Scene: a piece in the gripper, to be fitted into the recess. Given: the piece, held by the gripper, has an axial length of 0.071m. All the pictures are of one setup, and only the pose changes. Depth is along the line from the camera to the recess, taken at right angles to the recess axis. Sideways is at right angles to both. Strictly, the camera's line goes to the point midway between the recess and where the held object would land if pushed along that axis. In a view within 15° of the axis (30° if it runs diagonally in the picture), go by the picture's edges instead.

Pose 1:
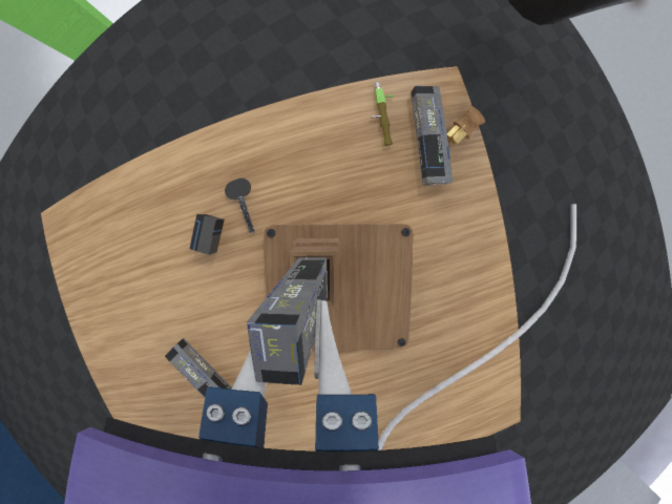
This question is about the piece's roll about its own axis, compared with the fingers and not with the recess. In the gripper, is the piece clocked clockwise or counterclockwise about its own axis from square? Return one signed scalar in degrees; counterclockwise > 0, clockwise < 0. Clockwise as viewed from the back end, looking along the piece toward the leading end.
1.6

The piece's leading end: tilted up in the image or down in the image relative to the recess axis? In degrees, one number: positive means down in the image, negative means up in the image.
-5.7

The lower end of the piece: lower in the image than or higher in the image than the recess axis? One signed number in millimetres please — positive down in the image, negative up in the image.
-2.6

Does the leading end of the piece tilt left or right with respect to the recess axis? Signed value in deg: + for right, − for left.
5.7

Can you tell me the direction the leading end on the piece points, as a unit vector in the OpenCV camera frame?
[0.08, -0.21, 0.97]

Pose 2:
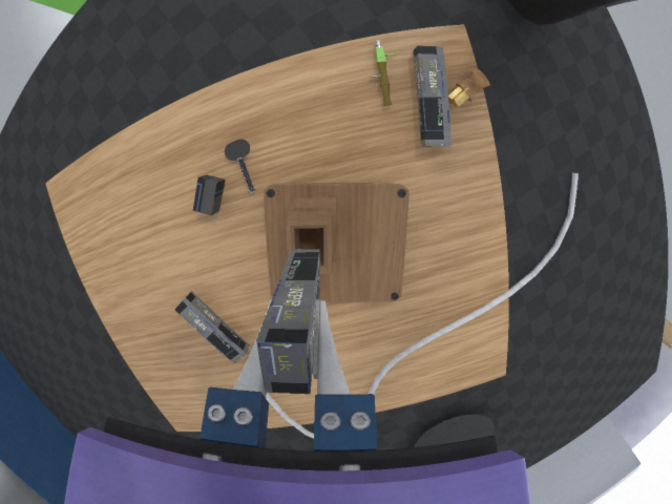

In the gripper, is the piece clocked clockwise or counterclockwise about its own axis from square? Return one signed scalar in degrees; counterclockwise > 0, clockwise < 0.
0.0

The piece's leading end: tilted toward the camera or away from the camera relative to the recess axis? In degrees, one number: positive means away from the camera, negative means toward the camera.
0.1

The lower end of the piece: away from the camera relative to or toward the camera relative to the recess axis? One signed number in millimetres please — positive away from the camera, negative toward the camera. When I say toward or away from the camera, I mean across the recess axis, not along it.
3.5

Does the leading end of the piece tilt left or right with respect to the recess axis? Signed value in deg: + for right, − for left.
-0.2

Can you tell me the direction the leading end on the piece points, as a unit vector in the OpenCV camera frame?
[0.00, -0.34, 0.94]

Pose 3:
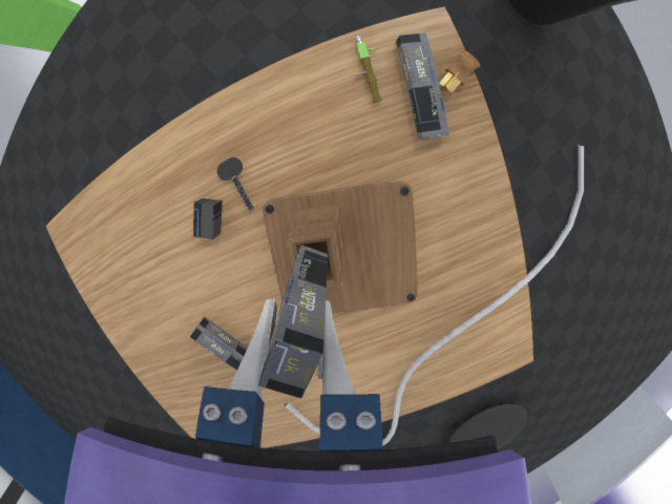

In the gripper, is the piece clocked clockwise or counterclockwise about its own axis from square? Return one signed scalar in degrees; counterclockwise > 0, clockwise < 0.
-21.0

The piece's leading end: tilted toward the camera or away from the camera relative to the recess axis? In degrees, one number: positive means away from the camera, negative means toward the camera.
-0.6

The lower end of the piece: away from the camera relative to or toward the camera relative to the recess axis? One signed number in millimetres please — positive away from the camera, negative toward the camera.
-1.2

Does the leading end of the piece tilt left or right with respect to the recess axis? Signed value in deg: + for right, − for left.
-0.6

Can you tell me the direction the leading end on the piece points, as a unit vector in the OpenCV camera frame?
[-0.01, -0.35, 0.94]

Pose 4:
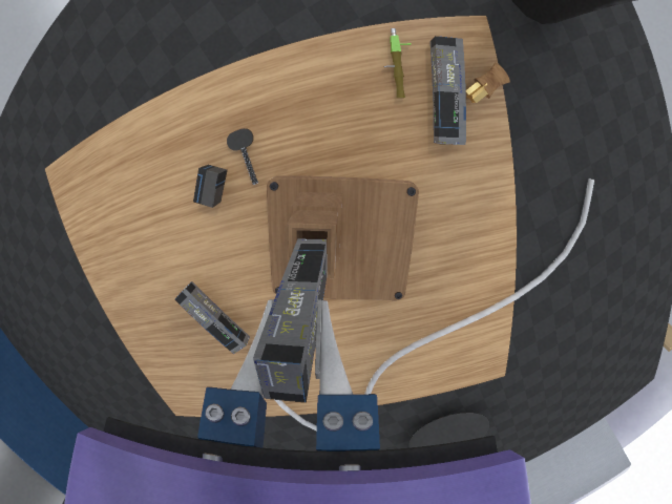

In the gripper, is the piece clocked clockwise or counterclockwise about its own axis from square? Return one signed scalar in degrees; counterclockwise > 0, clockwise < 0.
0.3

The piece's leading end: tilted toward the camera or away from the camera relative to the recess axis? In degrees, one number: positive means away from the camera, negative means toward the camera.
-5.1

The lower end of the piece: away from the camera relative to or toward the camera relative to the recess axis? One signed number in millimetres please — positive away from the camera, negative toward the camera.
-2.2

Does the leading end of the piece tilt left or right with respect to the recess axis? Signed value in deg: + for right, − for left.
0.8

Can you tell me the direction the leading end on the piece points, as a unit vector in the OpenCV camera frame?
[0.07, -0.48, 0.88]

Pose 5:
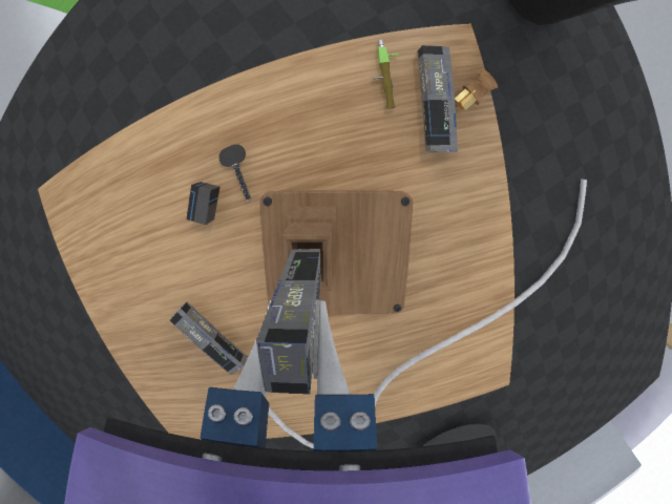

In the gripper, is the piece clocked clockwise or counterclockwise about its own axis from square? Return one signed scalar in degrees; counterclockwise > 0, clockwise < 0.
0.0

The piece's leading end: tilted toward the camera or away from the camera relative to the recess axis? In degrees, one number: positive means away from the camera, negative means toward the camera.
0.0

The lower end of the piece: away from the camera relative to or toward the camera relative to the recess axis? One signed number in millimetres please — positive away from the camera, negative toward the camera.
0.0

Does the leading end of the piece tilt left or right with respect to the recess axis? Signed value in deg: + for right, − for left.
0.0

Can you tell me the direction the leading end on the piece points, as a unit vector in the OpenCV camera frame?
[0.00, -0.34, 0.94]

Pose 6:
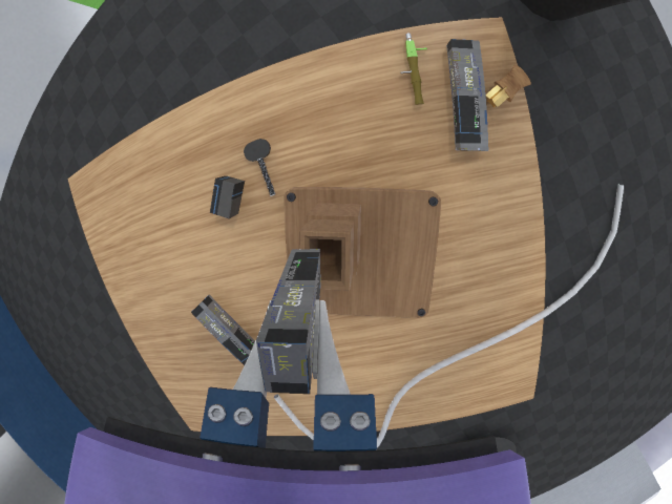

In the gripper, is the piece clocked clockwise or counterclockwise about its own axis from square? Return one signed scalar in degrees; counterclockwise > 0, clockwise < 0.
0.0

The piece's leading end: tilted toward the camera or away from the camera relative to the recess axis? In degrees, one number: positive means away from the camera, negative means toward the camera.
3.1

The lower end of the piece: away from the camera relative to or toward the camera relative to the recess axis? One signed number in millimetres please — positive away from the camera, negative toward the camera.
6.0

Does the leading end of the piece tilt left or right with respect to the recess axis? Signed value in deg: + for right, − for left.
-6.4

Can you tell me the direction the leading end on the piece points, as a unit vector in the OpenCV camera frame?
[0.00, -0.34, 0.94]

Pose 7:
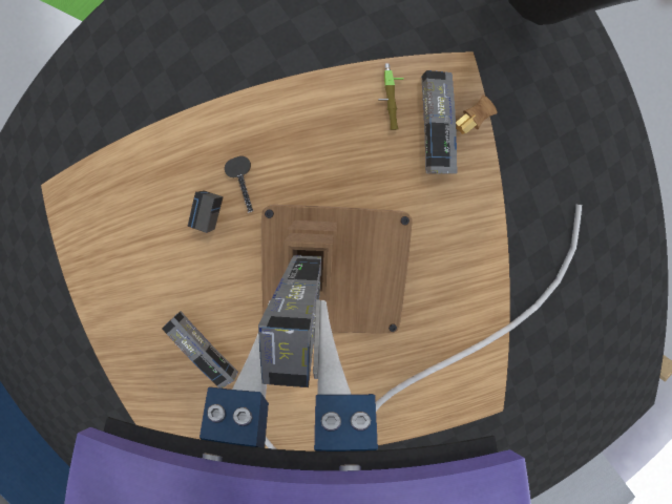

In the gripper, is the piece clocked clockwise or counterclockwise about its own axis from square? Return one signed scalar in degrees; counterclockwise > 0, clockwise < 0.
-2.9

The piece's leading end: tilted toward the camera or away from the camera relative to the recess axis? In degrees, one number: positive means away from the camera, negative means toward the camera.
0.1

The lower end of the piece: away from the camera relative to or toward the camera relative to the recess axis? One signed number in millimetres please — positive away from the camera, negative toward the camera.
0.2

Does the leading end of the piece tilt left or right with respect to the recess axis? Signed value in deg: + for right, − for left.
0.1

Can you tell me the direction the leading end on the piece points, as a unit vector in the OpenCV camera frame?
[0.00, -0.24, 0.97]

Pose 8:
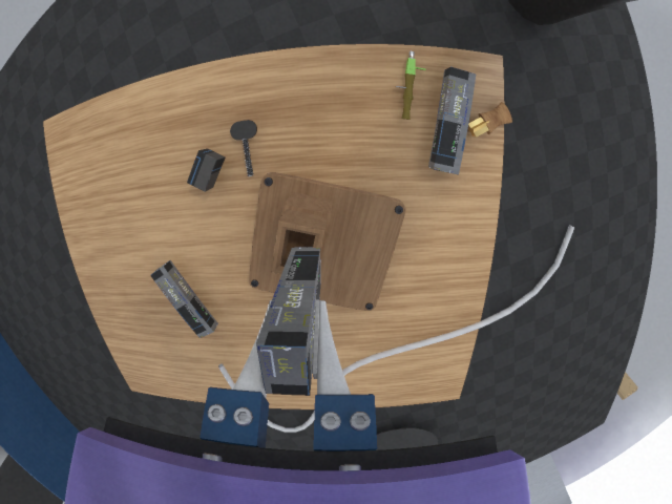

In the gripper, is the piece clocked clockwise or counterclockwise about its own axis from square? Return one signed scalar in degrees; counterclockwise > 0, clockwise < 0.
0.0

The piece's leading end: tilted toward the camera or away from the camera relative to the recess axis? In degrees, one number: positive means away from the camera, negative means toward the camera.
2.0

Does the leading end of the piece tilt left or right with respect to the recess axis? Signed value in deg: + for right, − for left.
0.0

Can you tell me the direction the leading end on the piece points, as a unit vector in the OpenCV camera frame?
[0.00, -0.36, 0.93]
